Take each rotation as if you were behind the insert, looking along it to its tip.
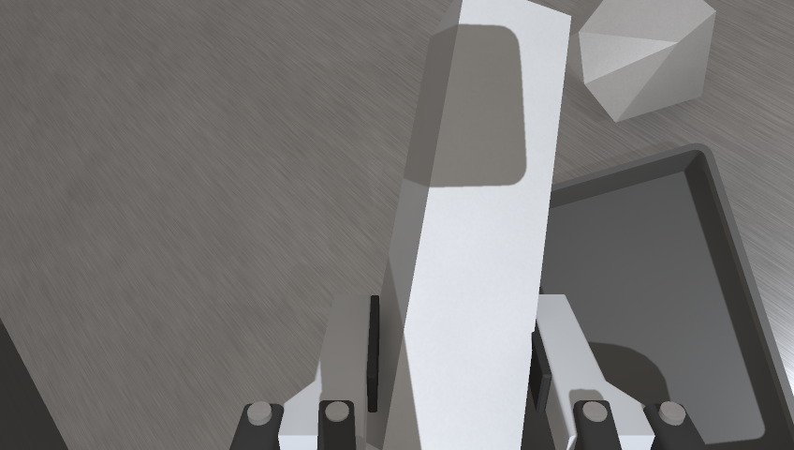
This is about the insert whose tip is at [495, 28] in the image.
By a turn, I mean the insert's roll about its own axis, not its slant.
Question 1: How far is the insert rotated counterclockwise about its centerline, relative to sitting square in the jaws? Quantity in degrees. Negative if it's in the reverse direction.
-15.4
